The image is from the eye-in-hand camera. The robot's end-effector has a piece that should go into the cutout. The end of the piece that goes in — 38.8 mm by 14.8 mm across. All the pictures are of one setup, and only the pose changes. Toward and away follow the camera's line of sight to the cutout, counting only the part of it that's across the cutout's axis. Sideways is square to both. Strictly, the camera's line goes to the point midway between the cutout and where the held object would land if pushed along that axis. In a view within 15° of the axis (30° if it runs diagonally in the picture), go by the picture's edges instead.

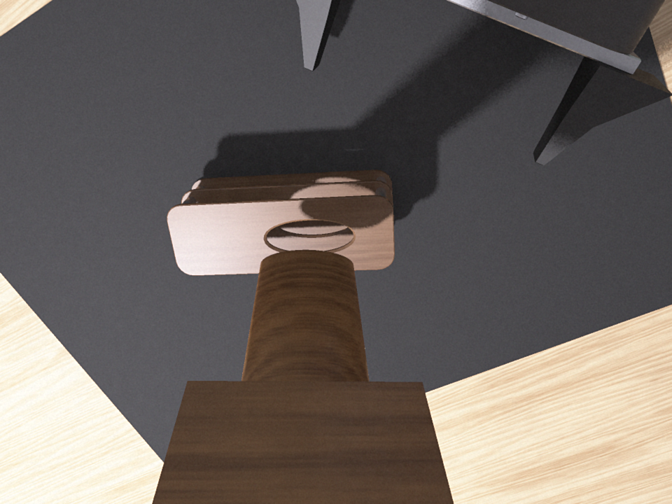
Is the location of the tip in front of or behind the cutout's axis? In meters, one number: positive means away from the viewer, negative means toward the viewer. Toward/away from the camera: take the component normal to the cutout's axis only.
0.0010
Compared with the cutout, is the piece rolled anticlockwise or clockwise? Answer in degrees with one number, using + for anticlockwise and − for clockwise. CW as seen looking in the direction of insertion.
-7
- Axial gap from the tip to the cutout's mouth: 0.0244 m

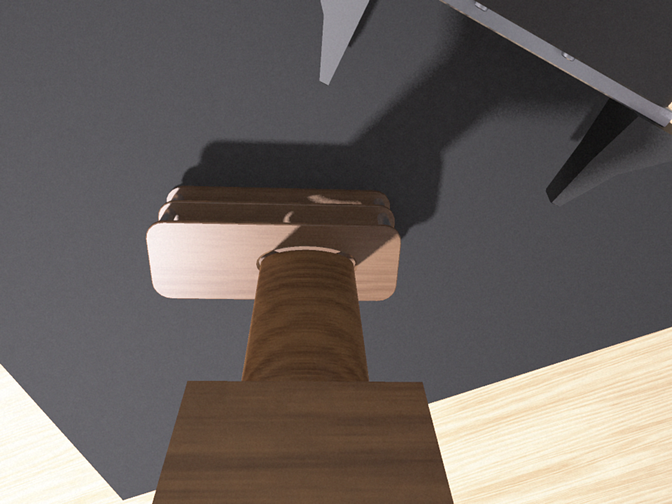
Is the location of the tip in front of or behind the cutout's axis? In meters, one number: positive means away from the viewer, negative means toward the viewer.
0.0000
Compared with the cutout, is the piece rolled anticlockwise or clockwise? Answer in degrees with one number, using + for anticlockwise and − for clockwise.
0
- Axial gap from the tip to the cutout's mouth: 0.0004 m

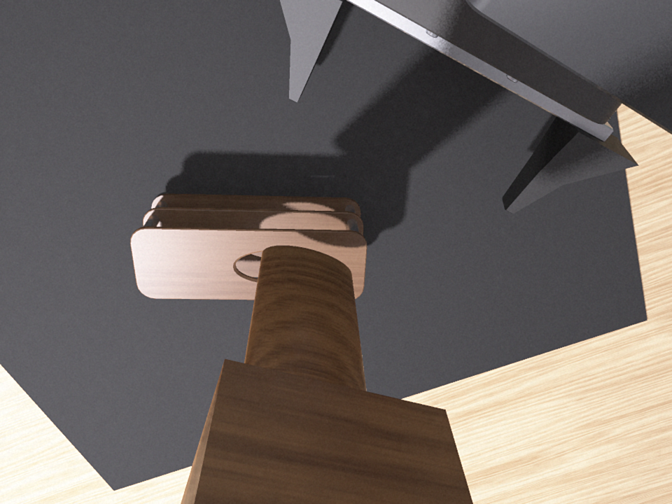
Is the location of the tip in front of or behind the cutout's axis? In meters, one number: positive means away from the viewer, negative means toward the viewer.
-0.0114
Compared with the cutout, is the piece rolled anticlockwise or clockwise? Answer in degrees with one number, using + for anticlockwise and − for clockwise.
-16
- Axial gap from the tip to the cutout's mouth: 0.0158 m

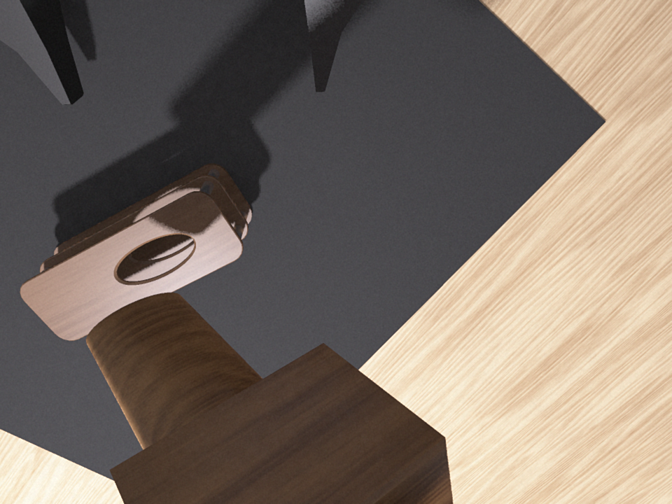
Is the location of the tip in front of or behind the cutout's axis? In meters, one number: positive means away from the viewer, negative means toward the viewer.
0.0051
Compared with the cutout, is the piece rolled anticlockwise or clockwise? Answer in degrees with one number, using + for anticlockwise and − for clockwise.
-17
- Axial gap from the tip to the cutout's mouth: 0.0365 m

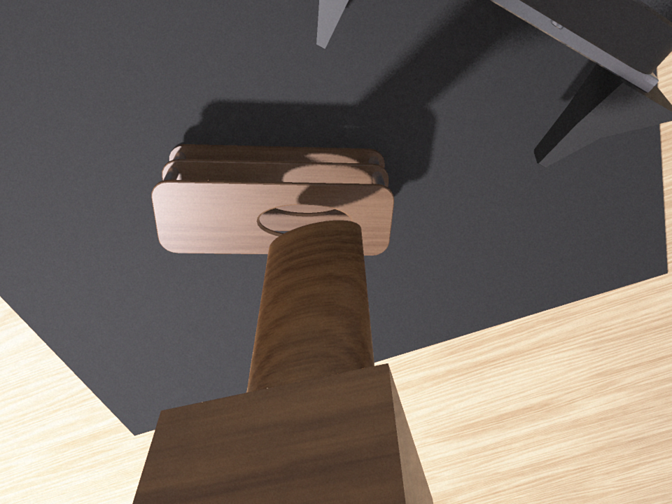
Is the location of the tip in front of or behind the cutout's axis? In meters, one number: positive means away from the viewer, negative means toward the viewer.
-0.0046
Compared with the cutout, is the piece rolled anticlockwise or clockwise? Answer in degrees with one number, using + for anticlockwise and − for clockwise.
18
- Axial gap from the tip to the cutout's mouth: 0.0208 m

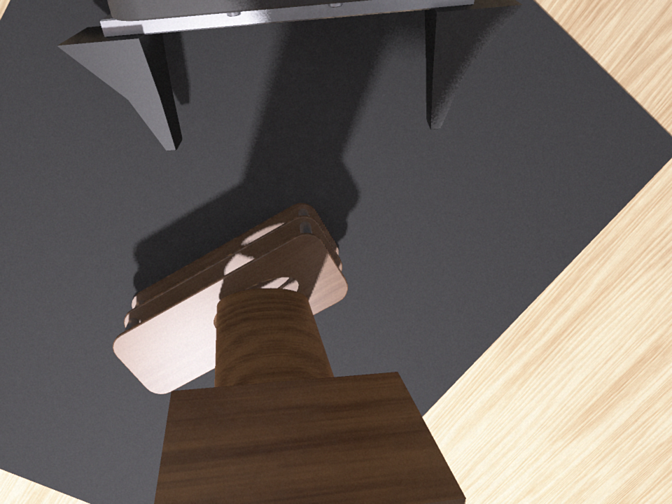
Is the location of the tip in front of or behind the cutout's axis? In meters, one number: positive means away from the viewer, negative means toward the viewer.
-0.0017
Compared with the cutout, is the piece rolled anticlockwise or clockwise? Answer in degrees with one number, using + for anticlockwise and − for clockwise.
-31
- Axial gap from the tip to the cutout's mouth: 0.0020 m

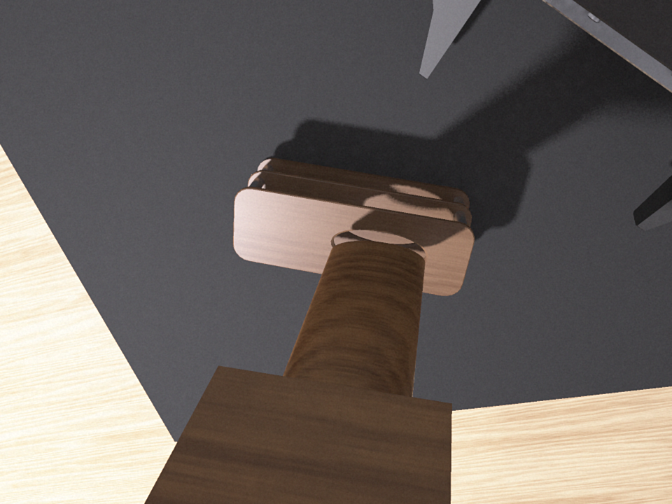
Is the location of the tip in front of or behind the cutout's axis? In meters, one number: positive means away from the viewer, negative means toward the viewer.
-0.0032
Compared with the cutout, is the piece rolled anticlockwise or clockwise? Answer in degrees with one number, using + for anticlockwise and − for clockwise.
4
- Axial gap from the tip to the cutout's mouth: 0.0124 m
